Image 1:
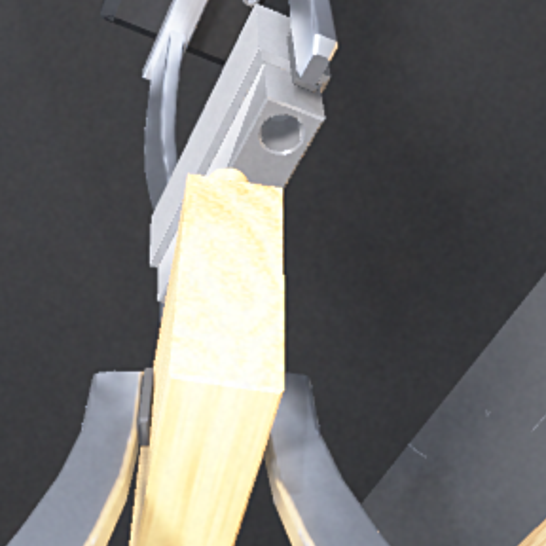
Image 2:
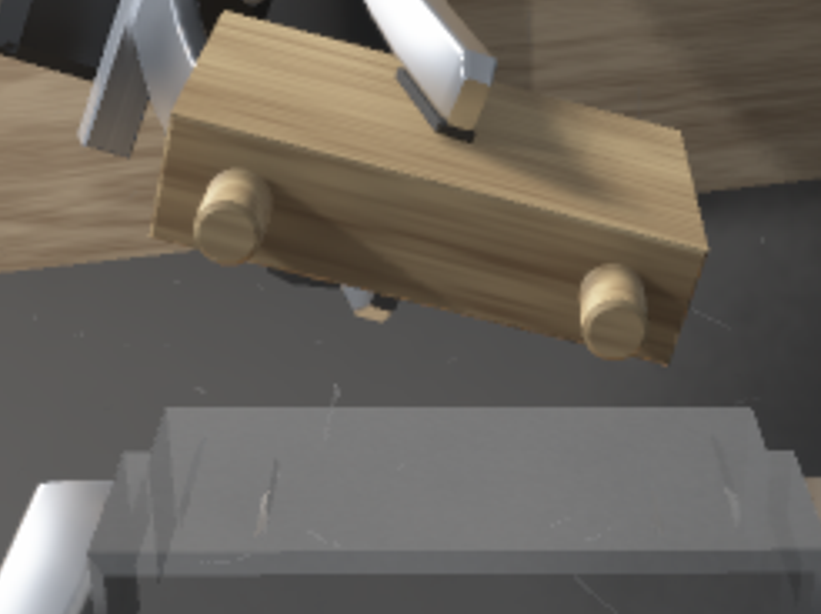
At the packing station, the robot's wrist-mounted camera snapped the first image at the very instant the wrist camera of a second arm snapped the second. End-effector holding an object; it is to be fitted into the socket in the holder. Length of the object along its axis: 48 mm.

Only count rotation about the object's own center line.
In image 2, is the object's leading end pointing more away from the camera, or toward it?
toward
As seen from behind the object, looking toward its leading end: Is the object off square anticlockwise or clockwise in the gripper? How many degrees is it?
9° clockwise
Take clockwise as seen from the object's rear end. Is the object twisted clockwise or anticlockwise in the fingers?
clockwise
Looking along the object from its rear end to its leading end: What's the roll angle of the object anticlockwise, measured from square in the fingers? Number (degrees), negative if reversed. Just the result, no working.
-9
